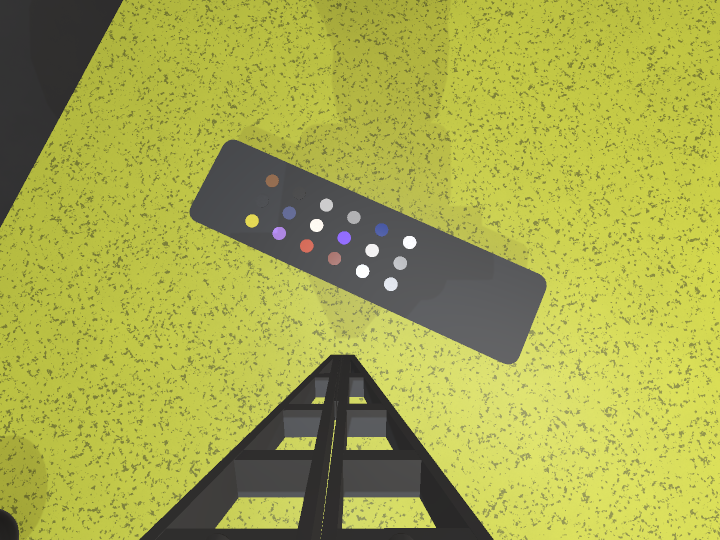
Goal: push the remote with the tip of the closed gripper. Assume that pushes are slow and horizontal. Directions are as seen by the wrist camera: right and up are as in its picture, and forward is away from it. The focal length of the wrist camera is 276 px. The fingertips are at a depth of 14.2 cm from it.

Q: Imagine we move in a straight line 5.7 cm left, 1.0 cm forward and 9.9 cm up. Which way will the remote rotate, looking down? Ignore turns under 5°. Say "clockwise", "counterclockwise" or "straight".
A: clockwise

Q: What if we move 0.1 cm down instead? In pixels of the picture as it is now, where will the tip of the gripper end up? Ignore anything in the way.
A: [342, 363]
